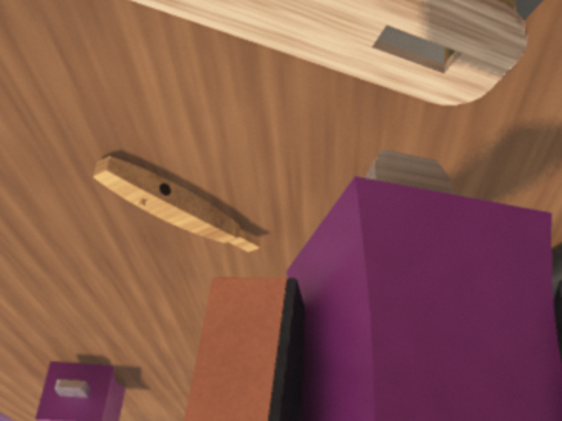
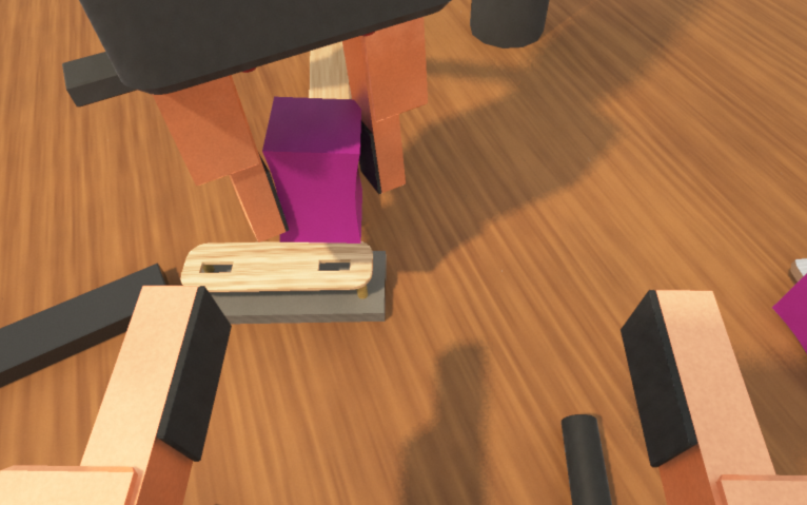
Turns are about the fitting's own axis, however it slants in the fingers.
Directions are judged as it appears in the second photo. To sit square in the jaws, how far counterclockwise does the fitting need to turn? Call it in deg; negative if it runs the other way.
26
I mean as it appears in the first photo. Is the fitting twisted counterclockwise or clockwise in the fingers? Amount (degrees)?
26° clockwise
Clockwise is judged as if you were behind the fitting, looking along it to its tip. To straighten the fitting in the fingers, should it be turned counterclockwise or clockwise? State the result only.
Counterclockwise
